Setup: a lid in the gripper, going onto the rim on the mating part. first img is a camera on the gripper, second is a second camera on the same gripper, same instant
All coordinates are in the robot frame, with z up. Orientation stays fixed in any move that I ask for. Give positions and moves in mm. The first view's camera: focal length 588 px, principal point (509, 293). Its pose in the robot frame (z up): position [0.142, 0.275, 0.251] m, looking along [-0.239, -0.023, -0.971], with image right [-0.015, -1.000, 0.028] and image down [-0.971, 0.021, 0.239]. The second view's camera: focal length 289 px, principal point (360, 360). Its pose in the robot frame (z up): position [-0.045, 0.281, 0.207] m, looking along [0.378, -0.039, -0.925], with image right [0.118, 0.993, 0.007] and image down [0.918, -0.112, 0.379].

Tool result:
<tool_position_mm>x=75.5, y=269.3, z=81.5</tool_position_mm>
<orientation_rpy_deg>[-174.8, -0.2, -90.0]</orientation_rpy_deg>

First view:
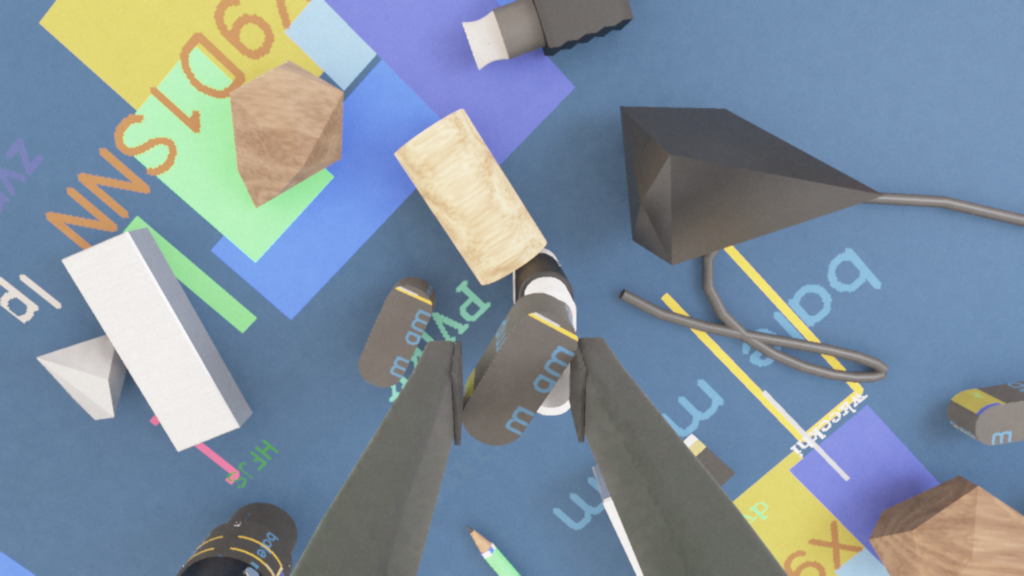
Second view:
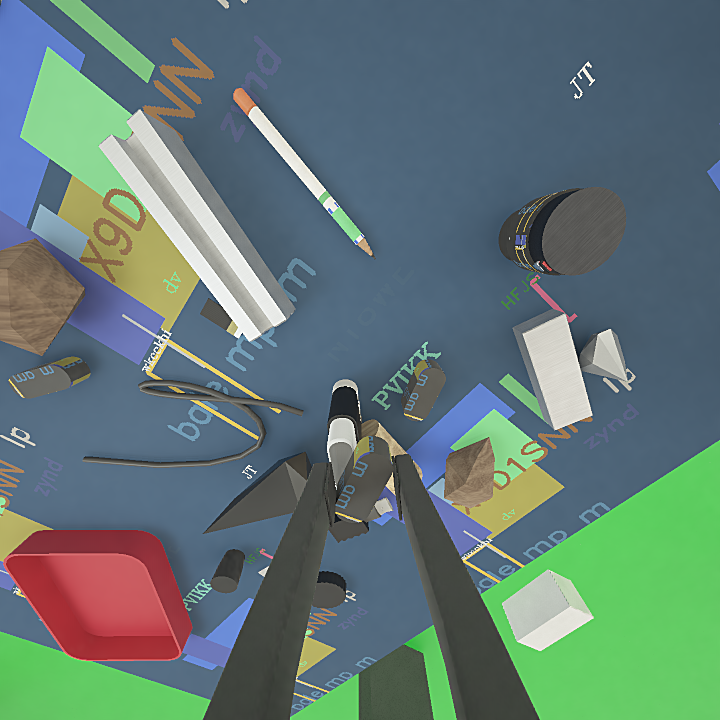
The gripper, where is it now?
x=75.5, y=269.3, z=81.5

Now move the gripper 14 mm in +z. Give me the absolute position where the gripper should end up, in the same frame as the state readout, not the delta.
x=75.5, y=269.3, z=95.5
